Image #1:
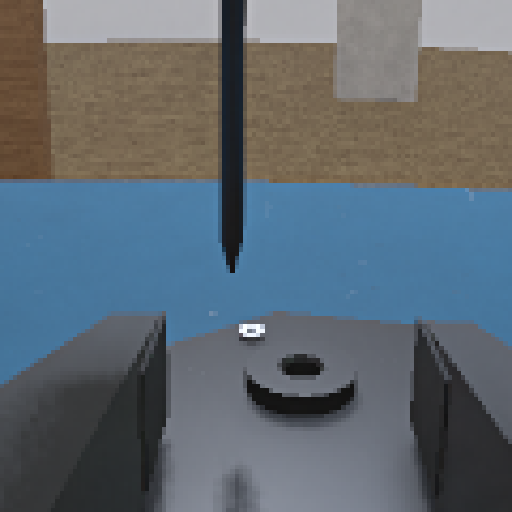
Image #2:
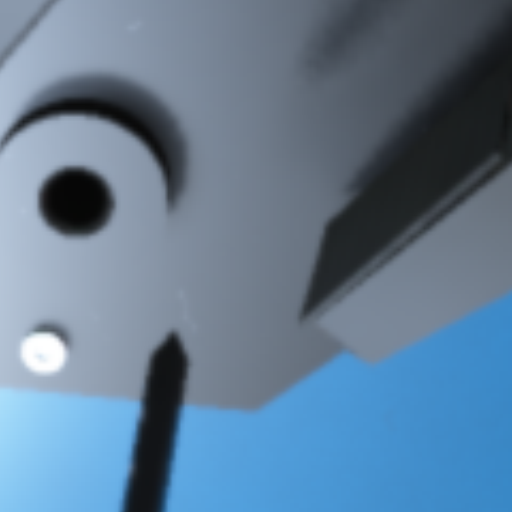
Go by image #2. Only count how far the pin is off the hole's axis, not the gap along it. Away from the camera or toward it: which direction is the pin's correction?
Toward the camera.

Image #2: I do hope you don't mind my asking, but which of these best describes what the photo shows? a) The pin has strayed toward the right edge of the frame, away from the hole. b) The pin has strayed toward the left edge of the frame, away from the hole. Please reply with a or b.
a
